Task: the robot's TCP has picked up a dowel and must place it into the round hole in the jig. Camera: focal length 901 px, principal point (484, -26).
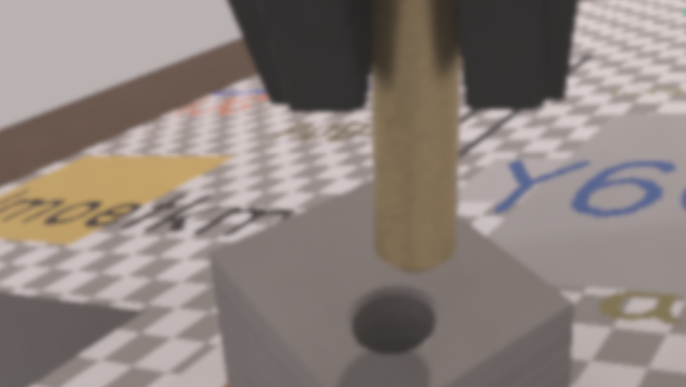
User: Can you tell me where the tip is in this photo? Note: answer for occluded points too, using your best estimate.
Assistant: (415, 254)

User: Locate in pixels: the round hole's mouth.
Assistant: (393, 318)

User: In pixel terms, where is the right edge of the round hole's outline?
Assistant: (435, 315)

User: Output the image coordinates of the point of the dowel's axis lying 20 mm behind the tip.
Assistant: (416, 106)

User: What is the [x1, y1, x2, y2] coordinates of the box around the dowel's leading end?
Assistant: [386, 237, 444, 272]

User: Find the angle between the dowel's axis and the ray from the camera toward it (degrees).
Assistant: 54.1

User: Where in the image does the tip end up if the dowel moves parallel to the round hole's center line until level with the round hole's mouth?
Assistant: (417, 306)

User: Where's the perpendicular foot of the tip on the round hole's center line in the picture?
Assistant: (391, 266)

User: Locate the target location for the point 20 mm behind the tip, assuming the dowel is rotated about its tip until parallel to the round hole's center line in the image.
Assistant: (410, 110)

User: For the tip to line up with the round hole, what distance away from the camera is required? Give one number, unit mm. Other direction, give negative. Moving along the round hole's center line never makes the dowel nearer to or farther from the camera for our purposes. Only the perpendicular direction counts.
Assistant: -1.8

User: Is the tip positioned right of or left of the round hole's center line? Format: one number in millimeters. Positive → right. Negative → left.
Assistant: 3.0

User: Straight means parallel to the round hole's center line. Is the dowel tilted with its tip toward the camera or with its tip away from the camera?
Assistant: It's tilted 2.6° with its tip toward the camera.

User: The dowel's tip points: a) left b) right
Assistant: a

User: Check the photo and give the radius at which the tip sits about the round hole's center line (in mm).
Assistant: 3.5
